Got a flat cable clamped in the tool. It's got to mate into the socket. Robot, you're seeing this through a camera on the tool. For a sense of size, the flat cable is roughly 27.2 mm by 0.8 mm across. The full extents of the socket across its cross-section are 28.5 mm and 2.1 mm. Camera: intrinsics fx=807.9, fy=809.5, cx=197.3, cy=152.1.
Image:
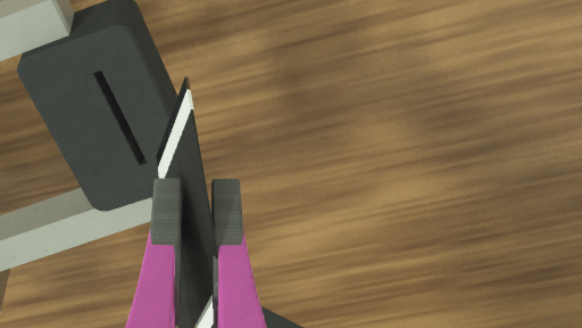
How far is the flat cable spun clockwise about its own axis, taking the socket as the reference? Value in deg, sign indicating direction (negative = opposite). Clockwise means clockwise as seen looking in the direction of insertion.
35

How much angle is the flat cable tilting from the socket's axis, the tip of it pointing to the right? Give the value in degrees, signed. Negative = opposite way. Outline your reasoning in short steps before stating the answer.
Tip at [171, 118]
50 mm back along its center line: [198, 305]
If it were straight, that would be at [169, 257]
The difference has a component of 35.8 px to the right
At about 5.28 px/mm, that's 35.8 / 5.28 = 6.8 mm
Its back end leans asin(6.8 / 50) = 8° that way, so its tip points to the left
Final answer: -8

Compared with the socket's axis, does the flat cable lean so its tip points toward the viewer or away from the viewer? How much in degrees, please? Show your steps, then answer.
If it were straight, the flat cable would be seen about 30° from end-on
It's seen about 47° from end-on
Its back end leans 47 - 30 = 17° away from the viewer, so its tip points toward the viewer
Final answer: 17 degrees toward

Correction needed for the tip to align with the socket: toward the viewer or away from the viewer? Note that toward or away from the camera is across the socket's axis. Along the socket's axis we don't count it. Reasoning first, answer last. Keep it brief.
Tip at [171, 118], socket at [121, 120]
Gap along the axis ≈ 9.4 mm
Pushed straight in, it lands at [171, 98]
Its miss has a component of 24.8 px toward the viewer
Scale that way ≈ 3.53 px/mm
Offset = 24.8 / 3.53 = 7.0 mm
Final answer: Away

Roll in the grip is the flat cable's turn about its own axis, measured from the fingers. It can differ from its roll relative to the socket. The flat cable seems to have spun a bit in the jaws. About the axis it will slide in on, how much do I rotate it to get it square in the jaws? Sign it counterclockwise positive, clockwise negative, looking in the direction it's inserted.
16°

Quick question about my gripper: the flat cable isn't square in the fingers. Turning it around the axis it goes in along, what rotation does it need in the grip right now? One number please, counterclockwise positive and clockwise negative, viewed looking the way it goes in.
16°
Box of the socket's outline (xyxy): [93, 71, 147, 166]
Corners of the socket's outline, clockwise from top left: [93, 73], [101, 71], [147, 163], [139, 166]
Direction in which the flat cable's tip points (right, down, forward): [-0.13, -0.76, 0.64]
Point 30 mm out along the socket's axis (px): [113, 190]
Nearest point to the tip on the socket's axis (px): [118, 140]
